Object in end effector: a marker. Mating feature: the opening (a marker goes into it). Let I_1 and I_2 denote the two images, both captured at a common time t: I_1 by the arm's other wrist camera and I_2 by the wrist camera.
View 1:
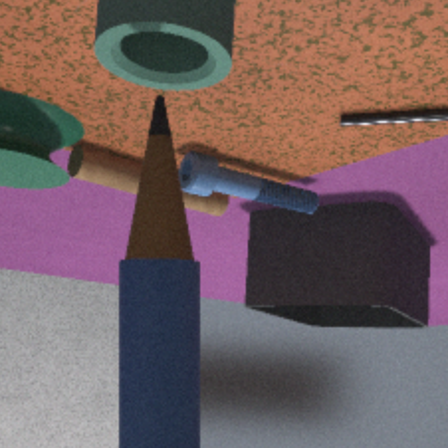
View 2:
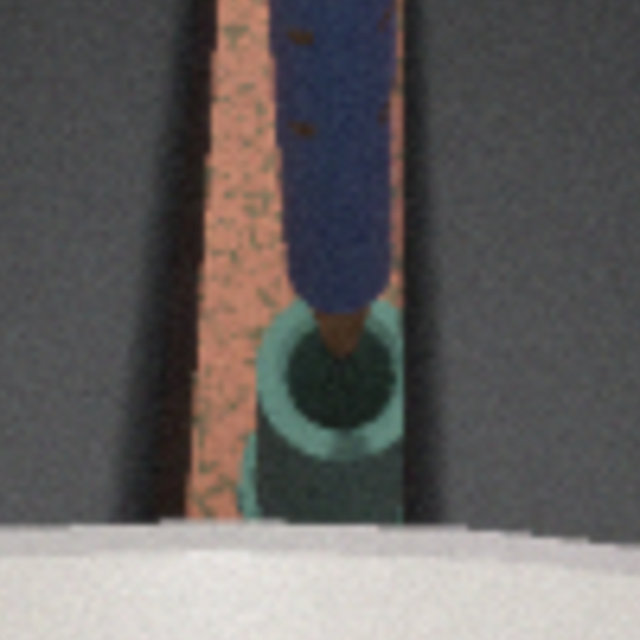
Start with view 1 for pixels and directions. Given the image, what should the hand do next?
Swing the marker's tail end 4° to the left and 5° toward the viewer, pivoting on its leading end. Move the marker 1.4 mm away from the viewer. Then slide it straight in.
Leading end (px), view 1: (159, 96)
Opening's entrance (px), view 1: (163, 59)
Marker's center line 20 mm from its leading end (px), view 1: (159, 241)
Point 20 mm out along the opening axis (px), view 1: (154, 198)
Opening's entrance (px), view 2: (341, 371)
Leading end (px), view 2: (342, 365)
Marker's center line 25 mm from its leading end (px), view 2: (339, 251)
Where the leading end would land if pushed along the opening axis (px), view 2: (340, 384)
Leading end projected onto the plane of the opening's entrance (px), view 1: (162, 54)
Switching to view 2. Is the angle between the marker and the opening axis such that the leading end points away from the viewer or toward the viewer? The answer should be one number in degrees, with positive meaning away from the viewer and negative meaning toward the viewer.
-6
